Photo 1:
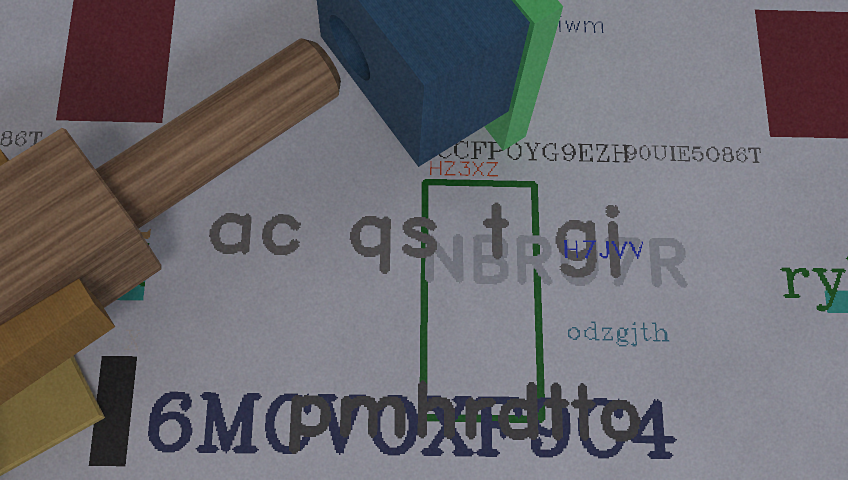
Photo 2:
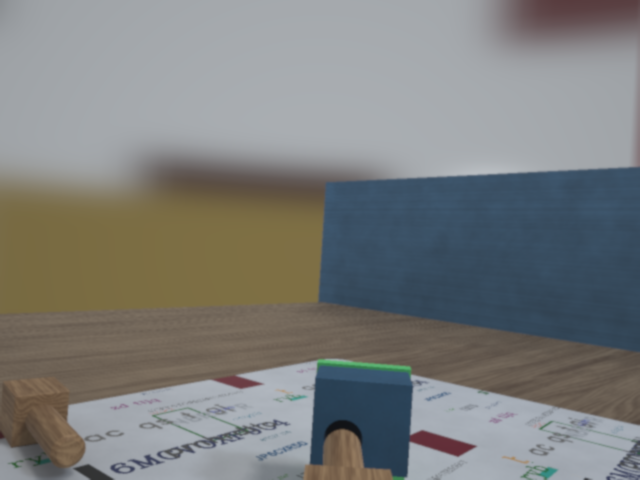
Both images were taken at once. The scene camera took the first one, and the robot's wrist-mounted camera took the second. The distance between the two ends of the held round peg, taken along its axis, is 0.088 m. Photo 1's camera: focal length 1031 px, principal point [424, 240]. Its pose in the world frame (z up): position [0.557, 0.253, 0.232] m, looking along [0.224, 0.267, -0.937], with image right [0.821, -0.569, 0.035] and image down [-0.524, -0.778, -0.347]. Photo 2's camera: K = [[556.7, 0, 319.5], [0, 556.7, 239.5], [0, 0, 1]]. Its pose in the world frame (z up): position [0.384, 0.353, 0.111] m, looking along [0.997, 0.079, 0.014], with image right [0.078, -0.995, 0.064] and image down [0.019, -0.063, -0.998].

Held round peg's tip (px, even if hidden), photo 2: [342, 446]
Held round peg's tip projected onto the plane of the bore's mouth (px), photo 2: [342, 441]
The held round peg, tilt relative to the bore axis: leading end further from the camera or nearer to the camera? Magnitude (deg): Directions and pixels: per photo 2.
Further, 0.1°
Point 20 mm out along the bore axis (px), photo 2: [341, 457]
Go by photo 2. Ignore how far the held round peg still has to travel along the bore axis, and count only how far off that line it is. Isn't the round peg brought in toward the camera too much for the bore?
No
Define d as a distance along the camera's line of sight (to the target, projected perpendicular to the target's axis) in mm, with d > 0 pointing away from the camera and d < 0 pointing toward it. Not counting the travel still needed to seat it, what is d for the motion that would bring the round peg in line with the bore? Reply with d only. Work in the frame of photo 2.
-0.8
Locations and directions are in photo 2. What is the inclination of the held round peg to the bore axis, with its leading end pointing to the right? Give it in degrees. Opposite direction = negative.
-3.3
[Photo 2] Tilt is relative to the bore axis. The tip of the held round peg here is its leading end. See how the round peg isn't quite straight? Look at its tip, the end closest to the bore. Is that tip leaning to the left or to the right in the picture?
Left
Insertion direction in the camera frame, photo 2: [0.08, 0.02, 1.00]
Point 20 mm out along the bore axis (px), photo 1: [272, 92]
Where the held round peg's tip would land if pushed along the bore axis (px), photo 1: [349, 49]
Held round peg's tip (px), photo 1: [325, 63]
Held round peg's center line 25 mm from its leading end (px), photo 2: [343, 471]
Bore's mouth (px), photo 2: [343, 439]
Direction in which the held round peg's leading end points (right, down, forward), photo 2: [0.02, 0.01, 1.00]
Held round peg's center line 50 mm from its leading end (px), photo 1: [131, 189]
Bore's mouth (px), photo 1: [349, 48]
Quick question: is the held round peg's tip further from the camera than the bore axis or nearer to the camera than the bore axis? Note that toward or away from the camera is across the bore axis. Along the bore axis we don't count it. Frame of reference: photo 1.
Further
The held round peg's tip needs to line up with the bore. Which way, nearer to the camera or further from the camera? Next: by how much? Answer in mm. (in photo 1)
Nearer, 0.7 mm
